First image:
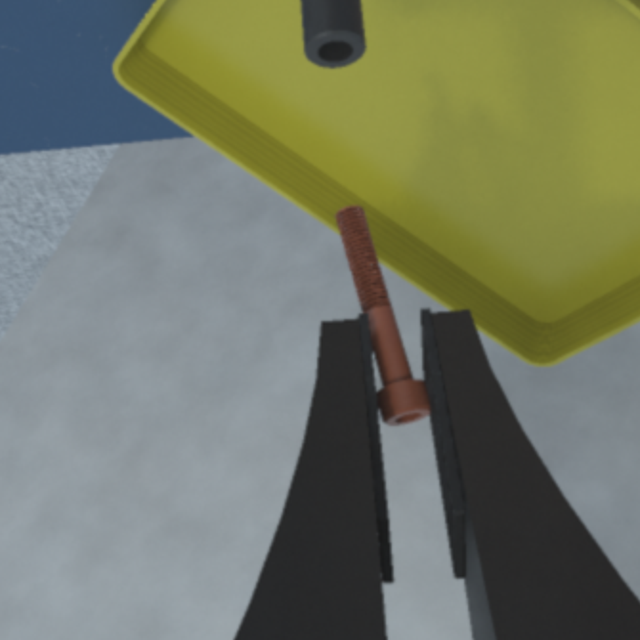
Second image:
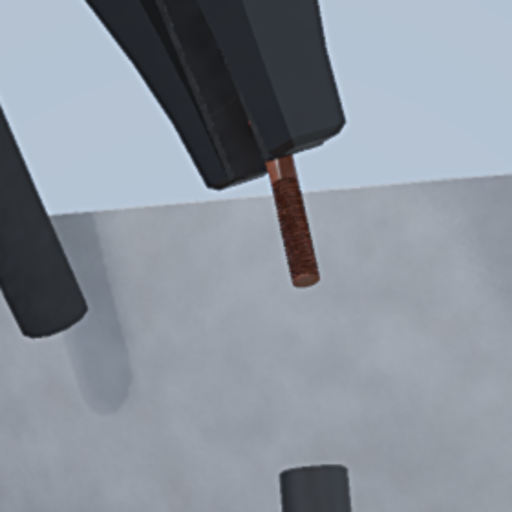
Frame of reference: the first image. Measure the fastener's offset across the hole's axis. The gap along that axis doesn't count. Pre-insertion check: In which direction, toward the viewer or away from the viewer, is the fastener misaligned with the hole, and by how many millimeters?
Away from the viewer, 2 mm
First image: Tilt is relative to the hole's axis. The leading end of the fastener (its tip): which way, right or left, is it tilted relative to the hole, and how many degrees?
Left, 10°
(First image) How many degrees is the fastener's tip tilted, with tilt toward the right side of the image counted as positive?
-10°
